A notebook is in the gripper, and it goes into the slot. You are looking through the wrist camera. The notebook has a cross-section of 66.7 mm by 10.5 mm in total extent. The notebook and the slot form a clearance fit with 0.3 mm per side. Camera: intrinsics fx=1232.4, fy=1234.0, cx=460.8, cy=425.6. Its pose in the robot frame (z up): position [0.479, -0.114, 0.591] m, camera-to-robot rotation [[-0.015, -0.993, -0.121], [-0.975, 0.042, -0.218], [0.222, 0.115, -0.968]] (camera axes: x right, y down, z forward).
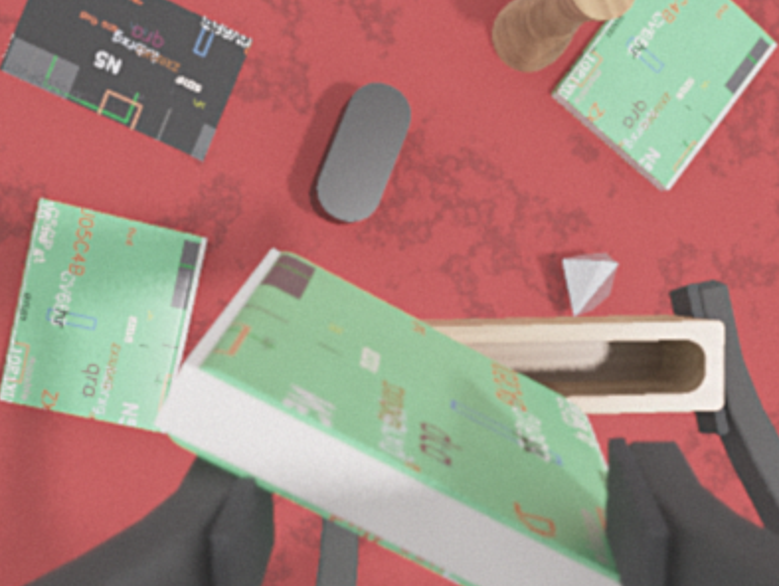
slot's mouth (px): (540, 369)
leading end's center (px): (424, 354)
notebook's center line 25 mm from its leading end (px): (423, 391)
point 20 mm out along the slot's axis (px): (559, 378)
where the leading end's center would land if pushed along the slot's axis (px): (420, 351)
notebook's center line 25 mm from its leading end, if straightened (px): (436, 365)
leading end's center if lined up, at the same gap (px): (550, 374)
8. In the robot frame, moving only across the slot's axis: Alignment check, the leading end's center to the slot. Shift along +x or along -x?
-x
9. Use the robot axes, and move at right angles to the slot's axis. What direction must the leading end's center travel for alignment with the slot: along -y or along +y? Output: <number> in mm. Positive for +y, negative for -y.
-23.5
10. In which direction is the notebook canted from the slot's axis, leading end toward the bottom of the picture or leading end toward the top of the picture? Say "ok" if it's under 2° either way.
up
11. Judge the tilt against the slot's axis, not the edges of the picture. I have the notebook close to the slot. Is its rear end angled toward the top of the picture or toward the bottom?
Bottom
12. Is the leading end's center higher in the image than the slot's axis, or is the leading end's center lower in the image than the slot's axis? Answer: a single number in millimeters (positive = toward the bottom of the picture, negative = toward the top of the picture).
-3.9
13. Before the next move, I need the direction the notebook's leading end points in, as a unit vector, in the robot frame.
[0.18, -0.20, -0.96]
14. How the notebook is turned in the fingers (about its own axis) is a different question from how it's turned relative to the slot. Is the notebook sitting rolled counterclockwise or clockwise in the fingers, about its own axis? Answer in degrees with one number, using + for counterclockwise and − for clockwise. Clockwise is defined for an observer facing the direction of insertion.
-29
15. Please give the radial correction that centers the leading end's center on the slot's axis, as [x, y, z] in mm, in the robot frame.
[-4.2, -23.5, 2.6]
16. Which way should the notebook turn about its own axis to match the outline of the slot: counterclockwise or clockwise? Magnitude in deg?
counterclockwise, 29°
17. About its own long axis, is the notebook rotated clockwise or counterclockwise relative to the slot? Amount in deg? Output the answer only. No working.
clockwise, 29°
